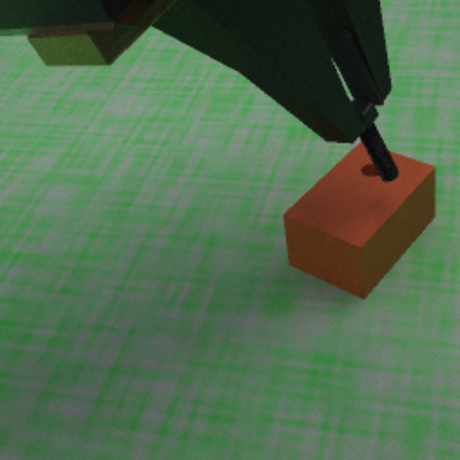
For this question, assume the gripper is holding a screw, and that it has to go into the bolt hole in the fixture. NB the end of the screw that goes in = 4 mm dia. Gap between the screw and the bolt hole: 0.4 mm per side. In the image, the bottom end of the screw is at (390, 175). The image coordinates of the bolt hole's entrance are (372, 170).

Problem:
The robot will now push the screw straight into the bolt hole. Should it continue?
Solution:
Not yet. Swing the screw's tail end 20 degrees right, pivoting on its tip. Move the screw 3.7 mm left and 10.8 mm farther from the camera. Then push it straight in.
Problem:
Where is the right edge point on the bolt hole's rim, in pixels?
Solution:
(383, 169)
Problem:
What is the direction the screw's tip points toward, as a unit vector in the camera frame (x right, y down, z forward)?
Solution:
[0.44, 0.77, 0.46]
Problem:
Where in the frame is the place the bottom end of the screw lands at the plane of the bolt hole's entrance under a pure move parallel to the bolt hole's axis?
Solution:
(391, 201)
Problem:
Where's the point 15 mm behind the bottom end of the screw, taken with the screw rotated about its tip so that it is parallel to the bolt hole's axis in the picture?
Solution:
(388, 113)
